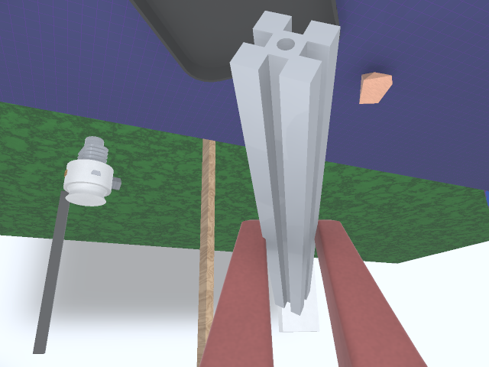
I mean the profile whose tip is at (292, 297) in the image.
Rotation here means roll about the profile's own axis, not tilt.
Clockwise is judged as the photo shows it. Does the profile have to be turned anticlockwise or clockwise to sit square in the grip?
anticlockwise
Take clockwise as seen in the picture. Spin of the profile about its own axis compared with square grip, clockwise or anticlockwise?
clockwise
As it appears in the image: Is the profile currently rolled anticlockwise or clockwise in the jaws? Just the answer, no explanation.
clockwise
